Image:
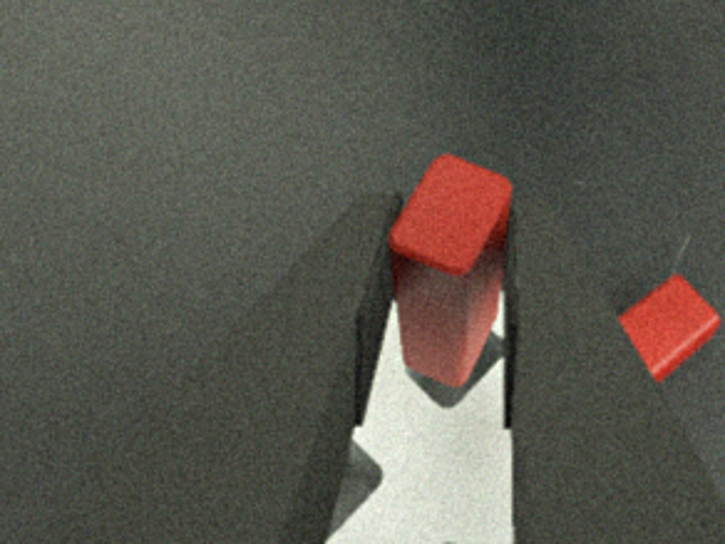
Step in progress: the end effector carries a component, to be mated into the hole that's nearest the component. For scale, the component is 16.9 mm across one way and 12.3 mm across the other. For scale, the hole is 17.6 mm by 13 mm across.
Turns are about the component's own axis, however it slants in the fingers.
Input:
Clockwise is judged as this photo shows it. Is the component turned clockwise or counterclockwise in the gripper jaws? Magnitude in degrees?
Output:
23° clockwise
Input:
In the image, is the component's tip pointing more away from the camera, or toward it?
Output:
Away
